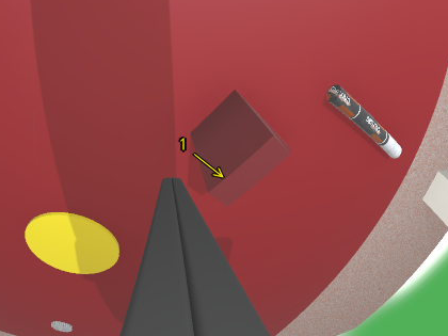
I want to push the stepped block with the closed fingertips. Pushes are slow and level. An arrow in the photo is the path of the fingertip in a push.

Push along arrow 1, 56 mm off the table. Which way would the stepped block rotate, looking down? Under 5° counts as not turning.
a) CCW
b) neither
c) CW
a
